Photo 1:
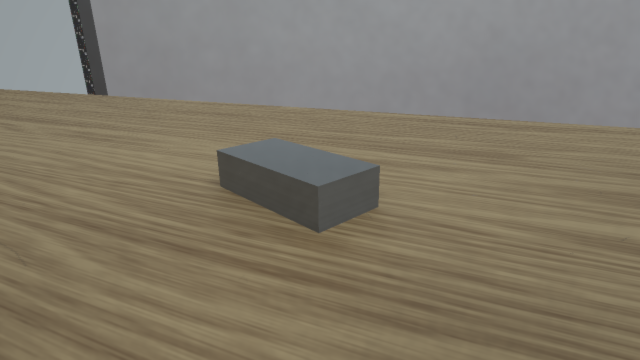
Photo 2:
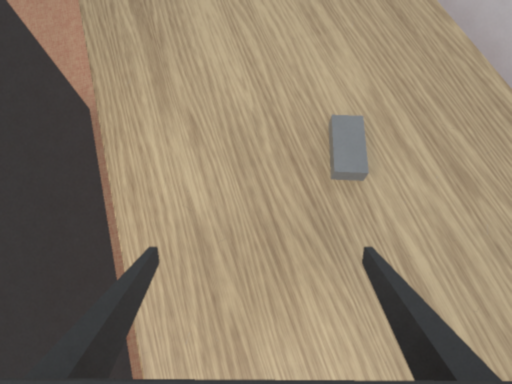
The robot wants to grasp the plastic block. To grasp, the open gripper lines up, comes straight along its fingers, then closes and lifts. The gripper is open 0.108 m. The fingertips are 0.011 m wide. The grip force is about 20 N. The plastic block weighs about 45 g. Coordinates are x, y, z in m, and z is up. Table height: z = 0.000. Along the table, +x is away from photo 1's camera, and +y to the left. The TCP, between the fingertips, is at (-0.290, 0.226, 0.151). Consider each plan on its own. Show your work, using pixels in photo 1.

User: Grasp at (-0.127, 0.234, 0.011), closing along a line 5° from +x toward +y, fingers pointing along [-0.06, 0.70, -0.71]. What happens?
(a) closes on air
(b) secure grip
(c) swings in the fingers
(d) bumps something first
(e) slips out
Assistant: Open fingertips: (351, 149) and (408, 241)
Their height above the table: 0.011 m
Way in: clear.
The fingers overlap it by 0.008 m from their tips.
They meet a corner or a slope.
That's too steep for friction to hold.
Answer: e

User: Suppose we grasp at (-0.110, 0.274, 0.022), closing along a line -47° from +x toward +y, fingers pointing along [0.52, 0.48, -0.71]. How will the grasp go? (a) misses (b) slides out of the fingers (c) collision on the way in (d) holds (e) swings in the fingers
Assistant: Open fingertips: (167, 174) and (358, 130)
Their height above the table: 0.022 m
Way in: clear.
The fingers overlap it by 0.001 m from their tips.
They meet a corner or a slope.
That's too steep for friction to hold.
Answer: b

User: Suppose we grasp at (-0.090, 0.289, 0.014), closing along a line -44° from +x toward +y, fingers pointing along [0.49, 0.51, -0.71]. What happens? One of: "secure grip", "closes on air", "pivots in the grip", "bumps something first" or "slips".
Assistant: Open fingertips: (154, 178) and (326, 135)
Their height above the table: 0.014 m
Way in: clear.
The fingers overlap it by 0.012 m from their tips.
Width at the pads: 0.036 m
Once gripped, the pads press on it head-on.
Weight: about 45 g
Center of mass: (292, 176)
The pads can hold that.
Answer: secure grip

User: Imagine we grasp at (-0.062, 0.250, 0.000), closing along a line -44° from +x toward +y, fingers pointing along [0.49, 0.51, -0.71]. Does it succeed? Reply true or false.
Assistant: Open fingertips: (257, 186) and (382, 145)
Their height above the table: 0.000 m
Way in: a finger hits the plastic block at (283, 161).
Answer: false

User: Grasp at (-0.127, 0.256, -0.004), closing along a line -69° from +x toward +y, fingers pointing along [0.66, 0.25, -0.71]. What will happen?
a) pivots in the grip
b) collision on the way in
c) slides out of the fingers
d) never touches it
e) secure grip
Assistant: Open fingertips: (195, 235) and (424, 196)
Their height above the table: -0.004 m
Way in: a finger hits the table at (442, 195).
Answer: b
